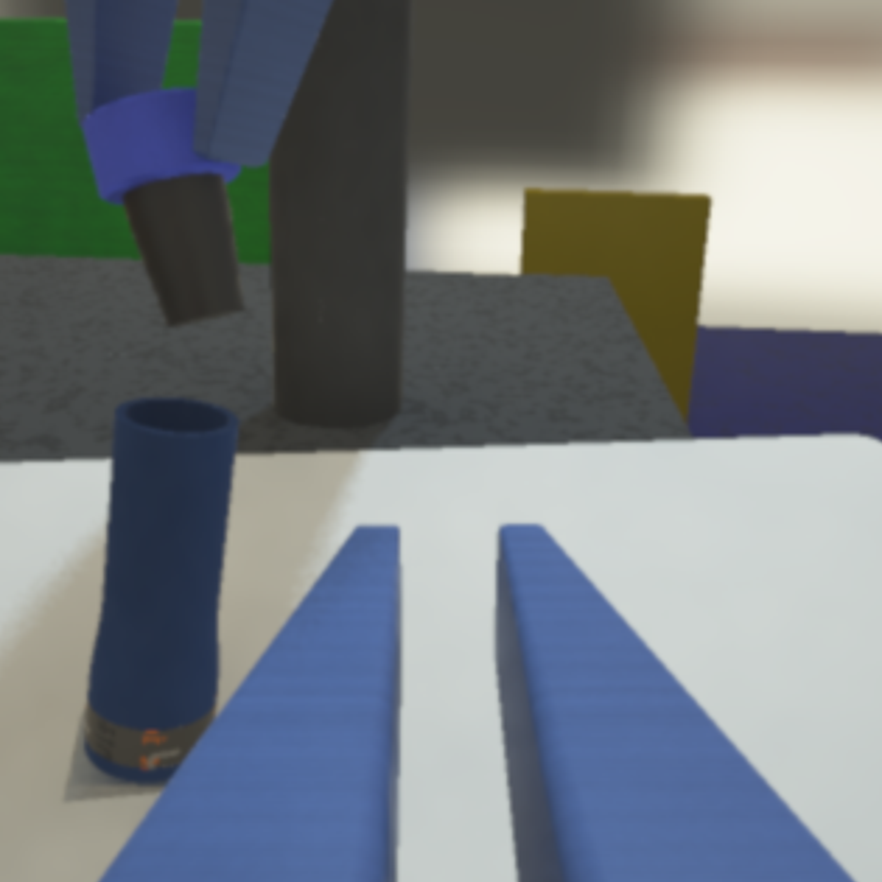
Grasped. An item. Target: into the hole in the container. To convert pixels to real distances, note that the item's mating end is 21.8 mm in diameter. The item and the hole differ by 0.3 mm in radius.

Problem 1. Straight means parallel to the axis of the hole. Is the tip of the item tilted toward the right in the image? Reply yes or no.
yes
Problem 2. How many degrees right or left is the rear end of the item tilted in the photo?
19.1° left.
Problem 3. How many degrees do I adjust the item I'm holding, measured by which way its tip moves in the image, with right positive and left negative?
-19.1°
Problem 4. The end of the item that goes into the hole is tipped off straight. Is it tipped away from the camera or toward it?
toward
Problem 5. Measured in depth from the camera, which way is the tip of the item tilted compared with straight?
Toward the camera
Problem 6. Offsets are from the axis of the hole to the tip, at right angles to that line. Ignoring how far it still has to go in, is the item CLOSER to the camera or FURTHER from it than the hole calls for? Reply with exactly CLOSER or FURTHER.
FURTHER
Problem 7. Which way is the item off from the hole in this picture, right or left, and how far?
Right, 4.2 mm
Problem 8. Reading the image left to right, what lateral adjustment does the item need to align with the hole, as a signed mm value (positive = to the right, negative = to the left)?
-4.2 mm
